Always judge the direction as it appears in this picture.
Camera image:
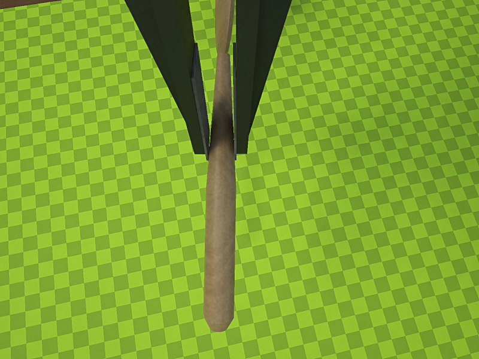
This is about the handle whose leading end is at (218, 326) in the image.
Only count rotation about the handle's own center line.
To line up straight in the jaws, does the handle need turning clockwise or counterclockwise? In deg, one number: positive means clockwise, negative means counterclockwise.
12.3
